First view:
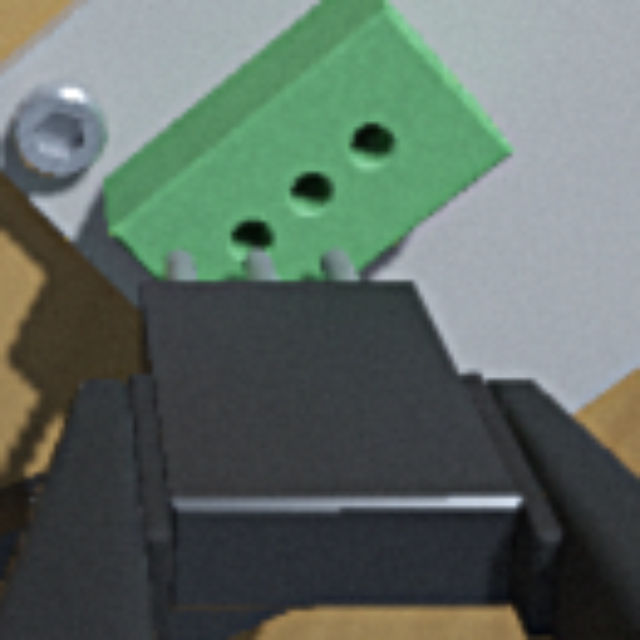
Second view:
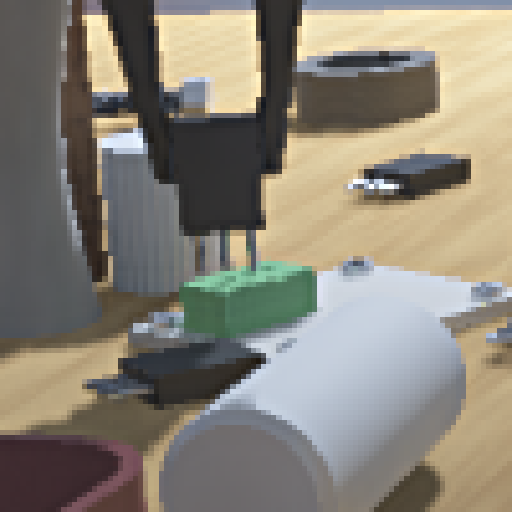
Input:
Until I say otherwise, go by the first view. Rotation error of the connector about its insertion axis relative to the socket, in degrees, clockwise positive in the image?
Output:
+42

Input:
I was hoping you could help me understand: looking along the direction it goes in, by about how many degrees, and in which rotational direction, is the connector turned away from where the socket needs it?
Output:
42° clockwise

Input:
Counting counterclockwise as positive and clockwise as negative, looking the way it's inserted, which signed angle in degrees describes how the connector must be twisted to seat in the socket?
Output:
42°

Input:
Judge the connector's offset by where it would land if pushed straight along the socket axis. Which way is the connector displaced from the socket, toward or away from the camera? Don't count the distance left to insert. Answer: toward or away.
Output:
away

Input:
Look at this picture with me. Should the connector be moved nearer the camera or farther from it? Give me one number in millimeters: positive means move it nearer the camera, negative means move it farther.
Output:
+2.5 mm

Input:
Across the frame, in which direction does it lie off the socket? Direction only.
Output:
left

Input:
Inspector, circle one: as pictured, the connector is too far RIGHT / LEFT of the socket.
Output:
Left
